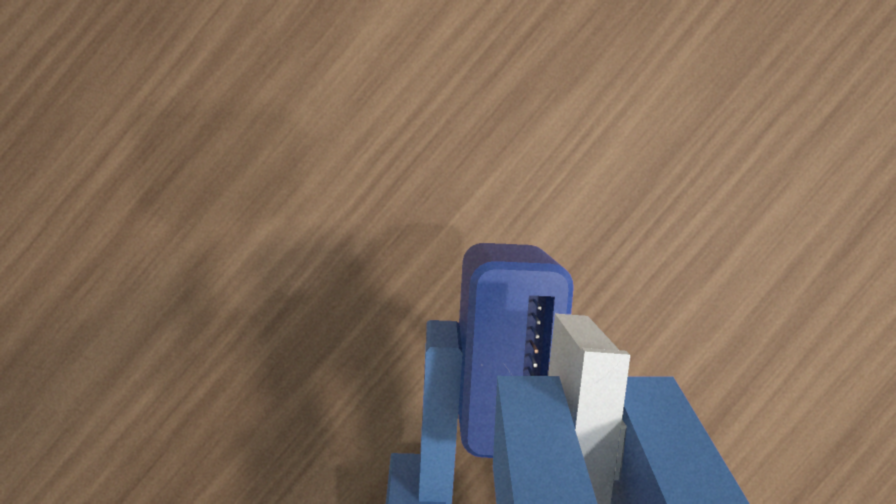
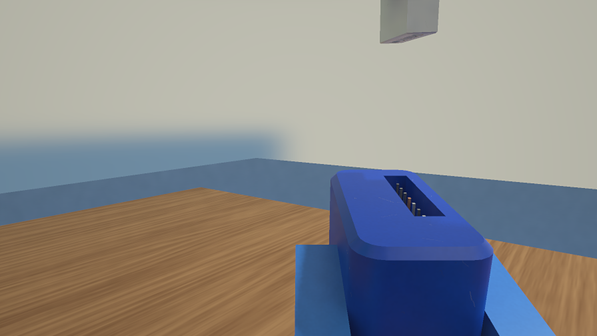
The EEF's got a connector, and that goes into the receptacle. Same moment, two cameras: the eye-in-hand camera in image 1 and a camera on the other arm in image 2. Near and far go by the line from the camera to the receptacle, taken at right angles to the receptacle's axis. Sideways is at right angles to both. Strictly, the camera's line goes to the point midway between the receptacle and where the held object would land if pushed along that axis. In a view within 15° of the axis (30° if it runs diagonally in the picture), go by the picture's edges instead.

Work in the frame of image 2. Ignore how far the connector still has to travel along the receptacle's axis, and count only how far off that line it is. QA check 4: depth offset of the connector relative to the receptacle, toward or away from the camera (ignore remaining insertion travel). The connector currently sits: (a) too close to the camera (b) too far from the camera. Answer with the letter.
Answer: b
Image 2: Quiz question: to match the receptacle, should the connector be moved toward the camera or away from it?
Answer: Toward it
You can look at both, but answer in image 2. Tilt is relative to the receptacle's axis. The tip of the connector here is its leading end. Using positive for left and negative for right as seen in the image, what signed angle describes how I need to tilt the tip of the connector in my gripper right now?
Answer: 2°
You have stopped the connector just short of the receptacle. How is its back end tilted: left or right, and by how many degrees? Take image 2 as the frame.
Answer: Left, 2°
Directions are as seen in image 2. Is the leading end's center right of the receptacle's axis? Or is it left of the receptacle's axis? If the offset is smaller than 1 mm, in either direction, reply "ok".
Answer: Left
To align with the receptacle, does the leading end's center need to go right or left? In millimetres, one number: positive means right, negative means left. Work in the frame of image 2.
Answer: 4.5
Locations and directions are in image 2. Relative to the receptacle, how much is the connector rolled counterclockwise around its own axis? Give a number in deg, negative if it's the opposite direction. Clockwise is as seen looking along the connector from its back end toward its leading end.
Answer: -2
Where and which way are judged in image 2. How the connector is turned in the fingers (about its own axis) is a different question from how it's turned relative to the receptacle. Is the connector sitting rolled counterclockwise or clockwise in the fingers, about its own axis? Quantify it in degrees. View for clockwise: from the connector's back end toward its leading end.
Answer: 4° clockwise
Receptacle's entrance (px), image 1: (537, 352)
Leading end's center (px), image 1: (562, 389)
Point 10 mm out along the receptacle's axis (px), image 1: (544, 366)
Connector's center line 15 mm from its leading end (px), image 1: (579, 421)
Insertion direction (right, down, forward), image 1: [-0.03, -0.17, 0.98]
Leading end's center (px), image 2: (403, 39)
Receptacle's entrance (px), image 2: (409, 192)
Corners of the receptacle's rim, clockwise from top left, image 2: (383, 175), (406, 175), (445, 216), (414, 216)
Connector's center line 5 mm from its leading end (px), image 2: (404, 18)
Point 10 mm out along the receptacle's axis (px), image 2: (412, 157)
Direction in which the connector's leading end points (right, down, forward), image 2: [0.03, 0.97, 0.25]
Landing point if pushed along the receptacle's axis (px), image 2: (393, 185)
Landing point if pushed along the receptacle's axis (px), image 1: (529, 330)
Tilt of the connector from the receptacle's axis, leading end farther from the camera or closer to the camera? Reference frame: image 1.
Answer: Farther
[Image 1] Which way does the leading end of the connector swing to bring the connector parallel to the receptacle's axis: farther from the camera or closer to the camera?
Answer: Closer
